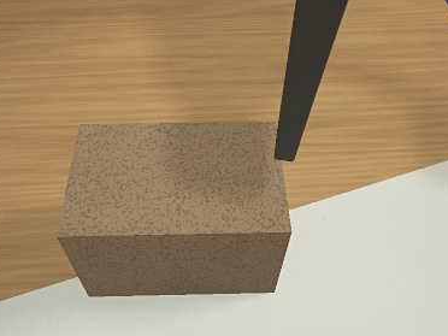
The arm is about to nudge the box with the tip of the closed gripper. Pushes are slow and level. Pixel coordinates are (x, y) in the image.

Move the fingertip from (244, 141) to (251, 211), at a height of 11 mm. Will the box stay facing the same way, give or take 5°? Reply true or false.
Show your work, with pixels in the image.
In the image, it goes mostly down.
The center of mass is at (180, 211). Projected to the push's height, it's at (181, 230).
The push's line passes right of the center of mass.
Pushing down, right of the center of mass, turns it clockwise.
Answer: false
